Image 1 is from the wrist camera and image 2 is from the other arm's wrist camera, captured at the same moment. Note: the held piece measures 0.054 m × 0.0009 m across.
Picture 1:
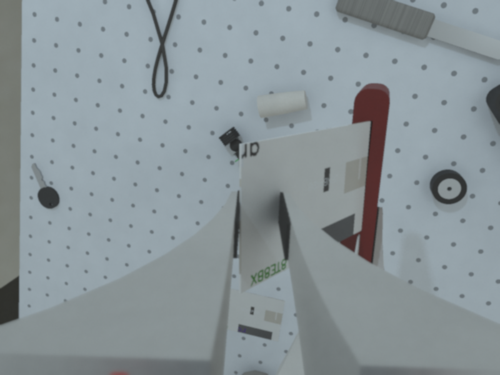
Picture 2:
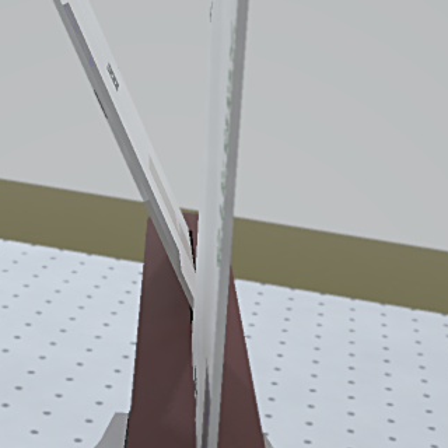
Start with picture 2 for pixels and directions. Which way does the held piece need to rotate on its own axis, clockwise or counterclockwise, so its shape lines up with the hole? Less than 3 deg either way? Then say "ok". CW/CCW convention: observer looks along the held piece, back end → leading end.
ok
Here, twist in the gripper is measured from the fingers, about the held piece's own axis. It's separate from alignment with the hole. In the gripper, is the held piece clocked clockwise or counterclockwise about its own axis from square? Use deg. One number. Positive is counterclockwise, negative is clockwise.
2
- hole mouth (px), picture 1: (365, 177)
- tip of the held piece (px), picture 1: (365, 177)
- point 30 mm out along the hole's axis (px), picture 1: (361, 195)
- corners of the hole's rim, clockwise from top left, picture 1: (369, 122), (372, 123), (360, 227), (358, 227)
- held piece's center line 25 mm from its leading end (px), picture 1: (336, 187)
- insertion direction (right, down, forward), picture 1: [0.29, -0.27, 0.92]
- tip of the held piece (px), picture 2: (191, 267)
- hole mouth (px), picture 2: (191, 270)
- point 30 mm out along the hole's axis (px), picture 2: (201, 93)
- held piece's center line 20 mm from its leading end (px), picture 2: (145, 162)
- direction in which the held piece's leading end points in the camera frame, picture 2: [0.41, 0.83, 0.39]
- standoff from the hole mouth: 0.6 mm
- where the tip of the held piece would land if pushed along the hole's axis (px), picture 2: (191, 270)
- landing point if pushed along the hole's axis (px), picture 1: (365, 177)
